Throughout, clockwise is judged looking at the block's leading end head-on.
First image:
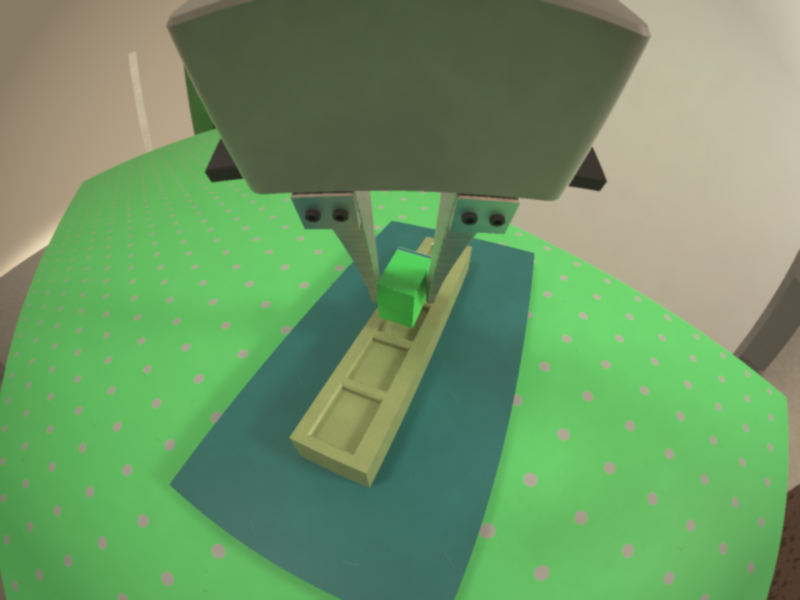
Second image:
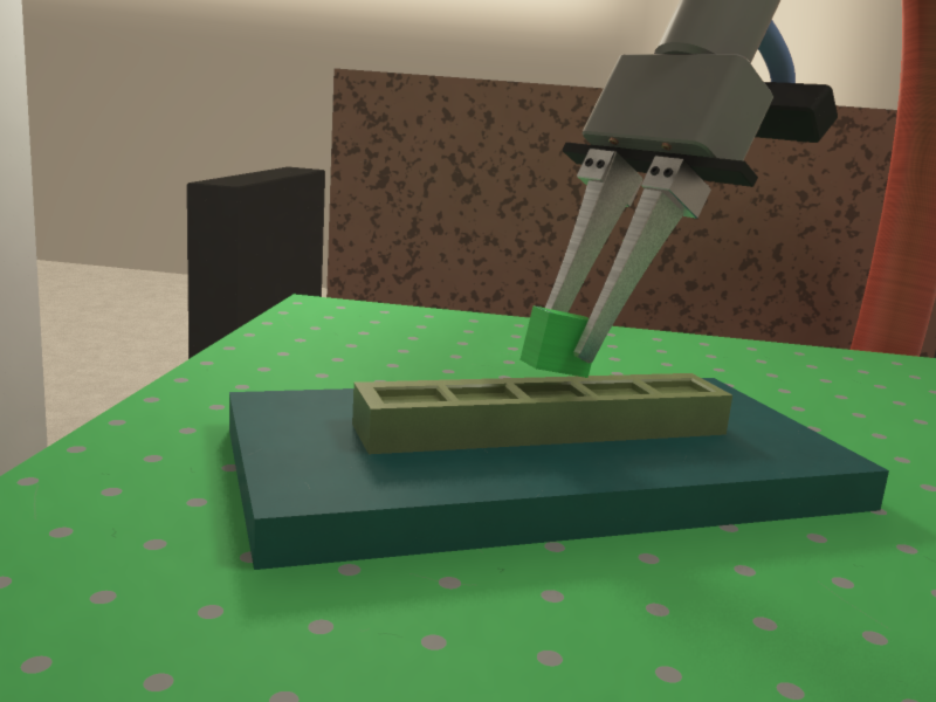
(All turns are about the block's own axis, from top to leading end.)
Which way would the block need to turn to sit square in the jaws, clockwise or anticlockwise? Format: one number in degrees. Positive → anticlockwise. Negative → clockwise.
-21
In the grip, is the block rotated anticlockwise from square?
Yes
